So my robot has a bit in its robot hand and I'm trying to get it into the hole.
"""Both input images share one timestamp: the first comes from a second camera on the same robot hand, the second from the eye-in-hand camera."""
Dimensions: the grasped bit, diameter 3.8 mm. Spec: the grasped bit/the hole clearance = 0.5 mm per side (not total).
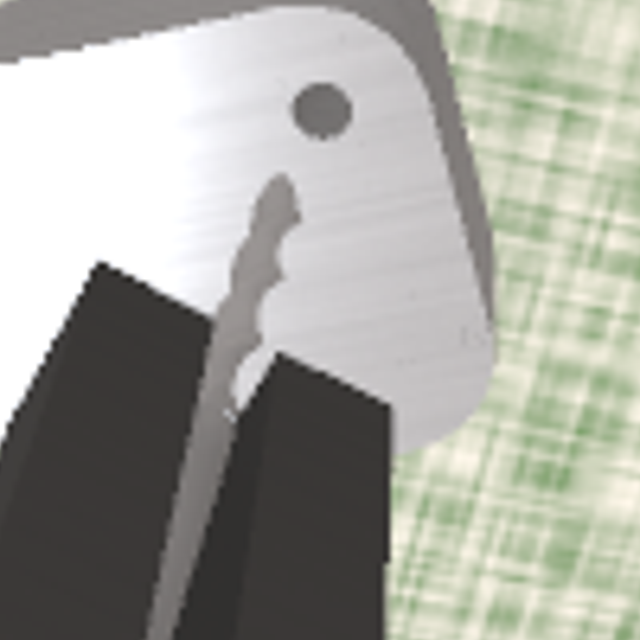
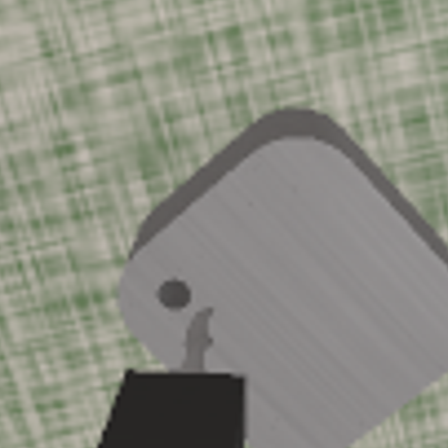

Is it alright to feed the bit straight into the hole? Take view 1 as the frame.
No. Tilt the bit's back end 3° right, pivoting on its leading end. Shift the bit 1 mm right and 4 mm toward the camera. Then guide it straight in.
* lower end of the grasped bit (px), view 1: [284, 195]
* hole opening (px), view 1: [321, 111]
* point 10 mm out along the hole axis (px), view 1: [310, 163]
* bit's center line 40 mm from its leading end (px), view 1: [188, 473]
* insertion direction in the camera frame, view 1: [0.02, -0.31, 0.95]
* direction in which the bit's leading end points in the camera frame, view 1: [0.07, -0.28, 0.96]
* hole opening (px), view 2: [174, 295]
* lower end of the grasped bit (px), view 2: [202, 316]
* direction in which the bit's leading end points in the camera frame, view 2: [-0.04, -0.34, 0.94]
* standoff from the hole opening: 7 mm
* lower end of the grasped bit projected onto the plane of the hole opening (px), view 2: [205, 296]
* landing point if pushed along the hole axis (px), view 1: [293, 156]
